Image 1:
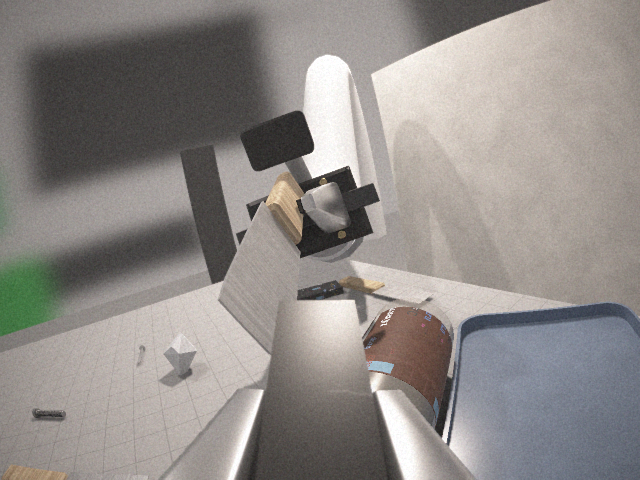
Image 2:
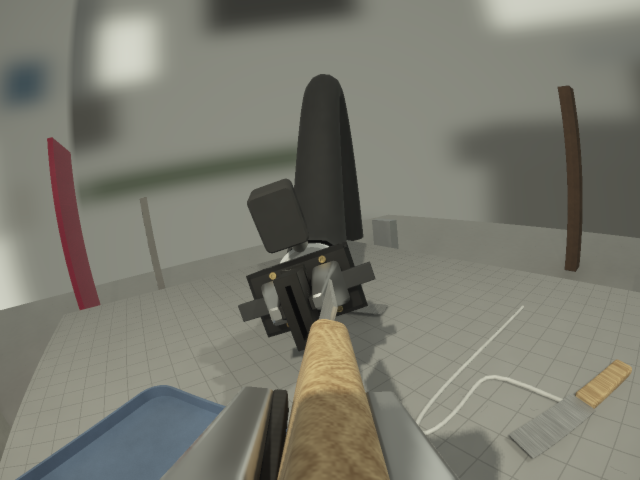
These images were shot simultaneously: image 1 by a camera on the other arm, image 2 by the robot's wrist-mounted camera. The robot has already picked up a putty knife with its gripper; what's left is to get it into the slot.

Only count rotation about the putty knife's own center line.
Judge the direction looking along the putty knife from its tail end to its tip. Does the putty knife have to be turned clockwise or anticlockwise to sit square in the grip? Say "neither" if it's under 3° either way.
anticlockwise

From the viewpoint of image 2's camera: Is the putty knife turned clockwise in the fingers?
yes

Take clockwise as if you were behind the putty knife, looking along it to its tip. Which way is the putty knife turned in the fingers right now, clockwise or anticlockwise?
clockwise

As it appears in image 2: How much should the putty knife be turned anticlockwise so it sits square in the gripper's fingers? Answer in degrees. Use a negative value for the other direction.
+12
